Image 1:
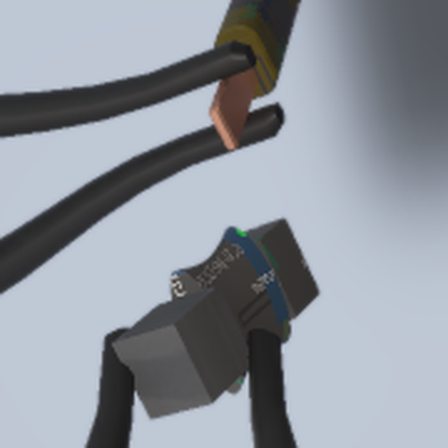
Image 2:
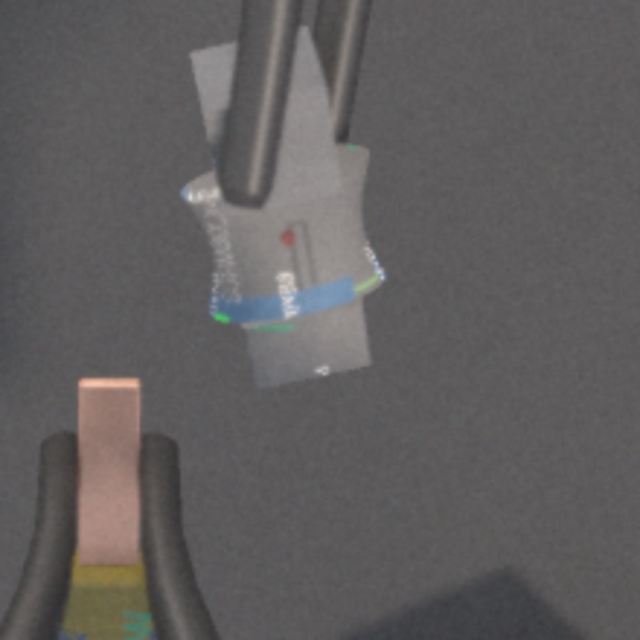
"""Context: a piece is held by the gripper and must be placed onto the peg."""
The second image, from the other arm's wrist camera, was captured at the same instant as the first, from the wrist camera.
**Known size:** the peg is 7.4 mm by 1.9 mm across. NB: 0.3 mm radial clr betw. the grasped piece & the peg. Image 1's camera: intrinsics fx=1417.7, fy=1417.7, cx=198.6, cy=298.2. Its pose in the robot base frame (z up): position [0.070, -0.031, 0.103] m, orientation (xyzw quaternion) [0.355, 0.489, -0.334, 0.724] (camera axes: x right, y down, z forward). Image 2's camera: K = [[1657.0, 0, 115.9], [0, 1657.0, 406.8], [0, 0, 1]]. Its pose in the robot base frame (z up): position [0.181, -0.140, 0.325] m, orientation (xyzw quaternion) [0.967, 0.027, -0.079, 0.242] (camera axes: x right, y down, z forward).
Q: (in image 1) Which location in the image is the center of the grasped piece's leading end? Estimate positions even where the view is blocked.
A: (283, 261)
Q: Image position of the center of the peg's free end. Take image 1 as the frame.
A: (222, 130)
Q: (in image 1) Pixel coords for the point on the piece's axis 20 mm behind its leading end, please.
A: (226, 313)
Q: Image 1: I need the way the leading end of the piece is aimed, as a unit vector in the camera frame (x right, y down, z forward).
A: [0.46, -0.40, 0.79]
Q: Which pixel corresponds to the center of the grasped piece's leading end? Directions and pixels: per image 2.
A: (307, 355)
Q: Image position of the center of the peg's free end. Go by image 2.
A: (110, 379)
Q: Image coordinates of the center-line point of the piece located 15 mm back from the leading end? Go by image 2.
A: (290, 257)
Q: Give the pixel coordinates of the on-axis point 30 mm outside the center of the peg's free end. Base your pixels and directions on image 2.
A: (112, 138)
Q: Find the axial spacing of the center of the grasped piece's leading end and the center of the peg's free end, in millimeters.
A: 4
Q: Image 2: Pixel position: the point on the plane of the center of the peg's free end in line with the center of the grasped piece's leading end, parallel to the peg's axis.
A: (305, 382)
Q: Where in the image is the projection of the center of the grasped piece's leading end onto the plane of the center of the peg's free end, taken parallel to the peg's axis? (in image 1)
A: (285, 250)
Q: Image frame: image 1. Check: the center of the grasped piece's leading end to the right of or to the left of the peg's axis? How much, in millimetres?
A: 15 mm right
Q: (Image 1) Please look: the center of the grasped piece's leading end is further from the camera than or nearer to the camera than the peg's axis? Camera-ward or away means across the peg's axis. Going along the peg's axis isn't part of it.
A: further
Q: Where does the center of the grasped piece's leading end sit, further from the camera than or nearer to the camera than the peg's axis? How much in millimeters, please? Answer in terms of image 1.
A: 18 mm further
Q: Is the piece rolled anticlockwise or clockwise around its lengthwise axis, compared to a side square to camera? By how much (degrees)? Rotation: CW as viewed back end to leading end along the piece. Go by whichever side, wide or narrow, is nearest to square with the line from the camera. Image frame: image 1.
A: 21° clockwise
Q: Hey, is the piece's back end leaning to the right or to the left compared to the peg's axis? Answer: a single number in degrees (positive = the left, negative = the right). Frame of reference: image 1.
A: +19
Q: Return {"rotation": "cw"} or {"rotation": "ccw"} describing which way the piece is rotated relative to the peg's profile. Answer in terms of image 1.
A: {"rotation": "ccw"}
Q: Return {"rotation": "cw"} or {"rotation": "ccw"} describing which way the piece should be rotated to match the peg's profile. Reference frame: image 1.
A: {"rotation": "cw"}
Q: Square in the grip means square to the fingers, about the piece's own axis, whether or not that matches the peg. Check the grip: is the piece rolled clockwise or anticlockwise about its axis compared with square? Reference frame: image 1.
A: anticlockwise
